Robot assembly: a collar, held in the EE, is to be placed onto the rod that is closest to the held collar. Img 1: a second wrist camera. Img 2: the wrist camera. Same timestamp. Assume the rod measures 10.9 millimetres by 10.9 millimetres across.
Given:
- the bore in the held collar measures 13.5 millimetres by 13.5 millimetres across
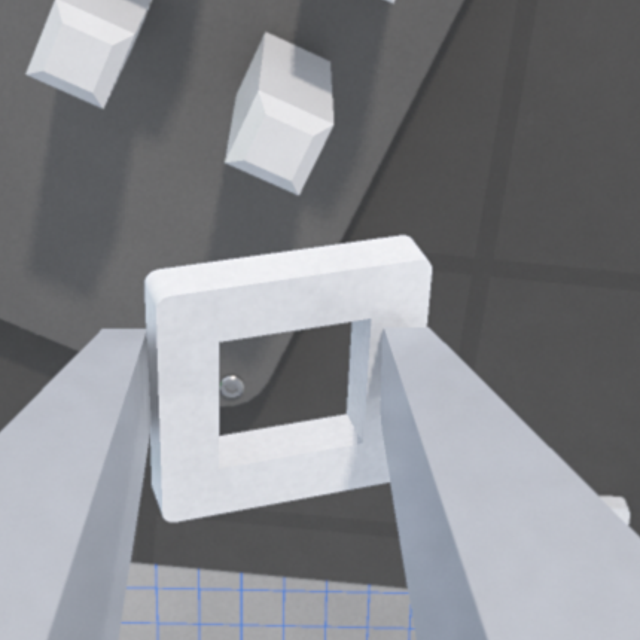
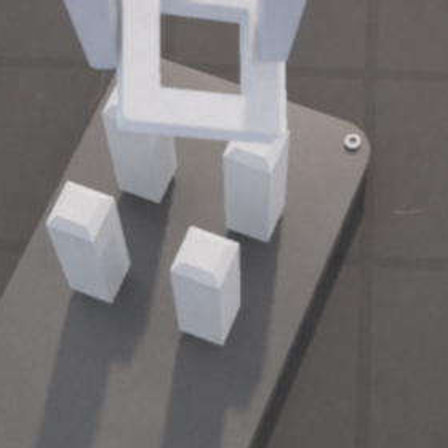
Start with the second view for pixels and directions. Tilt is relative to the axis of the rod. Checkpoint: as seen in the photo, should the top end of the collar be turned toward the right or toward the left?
left
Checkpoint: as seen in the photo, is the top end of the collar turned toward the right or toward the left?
right
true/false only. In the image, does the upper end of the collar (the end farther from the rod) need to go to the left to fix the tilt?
true
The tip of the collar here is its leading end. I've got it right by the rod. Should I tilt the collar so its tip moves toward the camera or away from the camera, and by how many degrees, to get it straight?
Tip toward the camera, 10°
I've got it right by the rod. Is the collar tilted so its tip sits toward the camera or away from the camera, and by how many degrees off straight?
Tip away from the camera, 10°
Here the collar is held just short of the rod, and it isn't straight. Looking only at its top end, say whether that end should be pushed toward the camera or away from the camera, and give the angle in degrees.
Away from the camera, 10°
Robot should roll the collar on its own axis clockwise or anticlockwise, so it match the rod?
clockwise
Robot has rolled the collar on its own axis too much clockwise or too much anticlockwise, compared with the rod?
anticlockwise
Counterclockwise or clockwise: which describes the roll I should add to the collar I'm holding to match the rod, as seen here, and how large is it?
Clockwise, 25°.
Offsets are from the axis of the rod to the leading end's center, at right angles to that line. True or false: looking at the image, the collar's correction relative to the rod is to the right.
False
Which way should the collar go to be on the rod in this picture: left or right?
left
